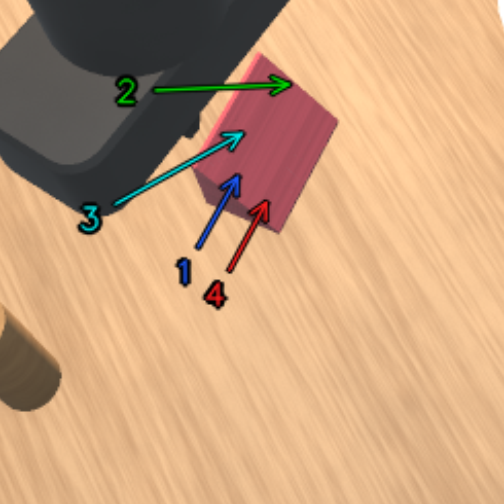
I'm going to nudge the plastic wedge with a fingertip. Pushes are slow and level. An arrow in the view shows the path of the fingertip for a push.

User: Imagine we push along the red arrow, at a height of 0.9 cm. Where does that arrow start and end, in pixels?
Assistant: From (229, 270) to (266, 202)

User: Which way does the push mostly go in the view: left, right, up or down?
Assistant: up

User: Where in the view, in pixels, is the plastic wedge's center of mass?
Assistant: (259, 144)

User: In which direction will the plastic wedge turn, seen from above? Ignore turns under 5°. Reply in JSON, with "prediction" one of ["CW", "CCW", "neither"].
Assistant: {"prediction": "CCW"}
